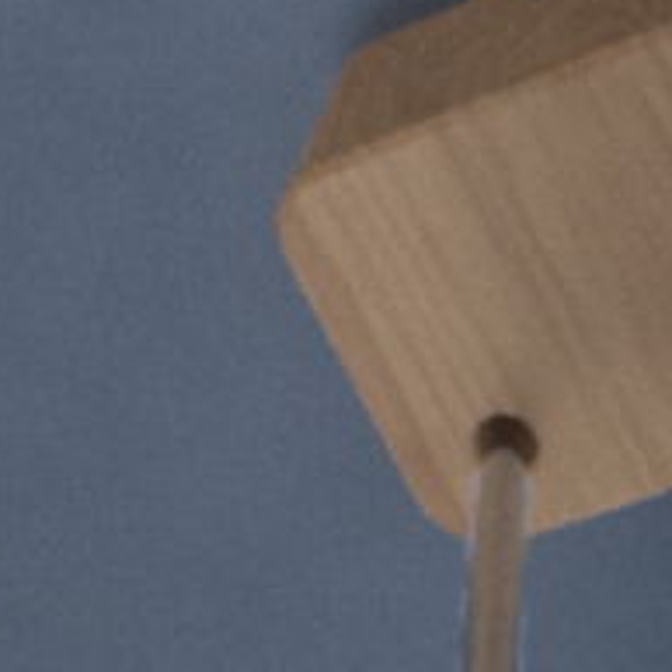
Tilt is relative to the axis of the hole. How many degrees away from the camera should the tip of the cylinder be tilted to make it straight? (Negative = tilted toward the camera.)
-7°

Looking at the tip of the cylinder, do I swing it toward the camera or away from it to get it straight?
Toward

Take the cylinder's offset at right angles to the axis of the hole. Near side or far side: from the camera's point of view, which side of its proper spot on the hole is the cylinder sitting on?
Near side

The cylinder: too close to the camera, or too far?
Too close

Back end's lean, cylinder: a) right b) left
a

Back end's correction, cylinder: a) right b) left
b

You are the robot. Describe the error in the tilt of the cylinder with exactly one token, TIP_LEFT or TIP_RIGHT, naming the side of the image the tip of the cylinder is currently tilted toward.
TIP_LEFT
